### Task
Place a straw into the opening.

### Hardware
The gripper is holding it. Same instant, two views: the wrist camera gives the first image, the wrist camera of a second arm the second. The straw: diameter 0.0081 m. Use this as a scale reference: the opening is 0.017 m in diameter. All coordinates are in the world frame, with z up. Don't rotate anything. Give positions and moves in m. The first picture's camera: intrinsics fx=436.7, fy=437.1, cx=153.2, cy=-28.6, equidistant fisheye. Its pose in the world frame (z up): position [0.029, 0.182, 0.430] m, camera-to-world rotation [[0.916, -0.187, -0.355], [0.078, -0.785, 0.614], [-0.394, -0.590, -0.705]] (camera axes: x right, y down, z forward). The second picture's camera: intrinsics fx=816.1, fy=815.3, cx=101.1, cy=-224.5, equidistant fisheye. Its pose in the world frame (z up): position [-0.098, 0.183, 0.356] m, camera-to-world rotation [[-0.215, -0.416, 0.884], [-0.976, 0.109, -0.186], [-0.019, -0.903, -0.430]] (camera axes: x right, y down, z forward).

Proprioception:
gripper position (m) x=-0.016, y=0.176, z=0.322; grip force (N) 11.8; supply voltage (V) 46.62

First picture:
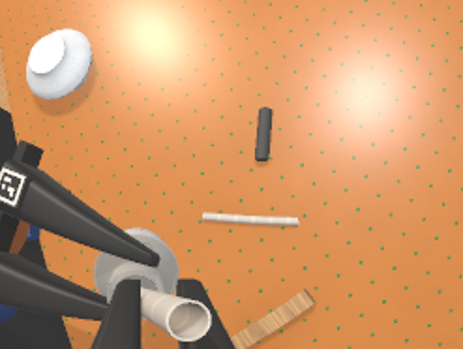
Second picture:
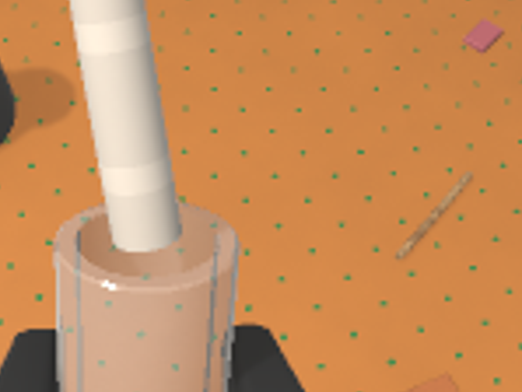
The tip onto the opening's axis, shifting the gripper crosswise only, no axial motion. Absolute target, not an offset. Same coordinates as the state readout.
x=-0.015, y=0.176, z=0.321

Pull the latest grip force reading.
11.8 N
